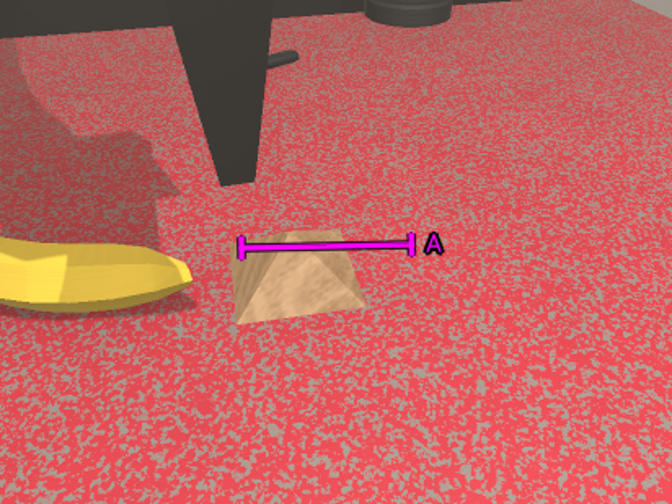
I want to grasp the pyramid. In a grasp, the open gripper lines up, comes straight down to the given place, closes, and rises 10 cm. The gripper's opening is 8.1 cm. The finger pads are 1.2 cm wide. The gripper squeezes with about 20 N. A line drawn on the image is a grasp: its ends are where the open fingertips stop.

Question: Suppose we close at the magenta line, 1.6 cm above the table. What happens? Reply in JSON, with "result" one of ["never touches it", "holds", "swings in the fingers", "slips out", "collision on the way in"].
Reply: {"result": "slips out"}
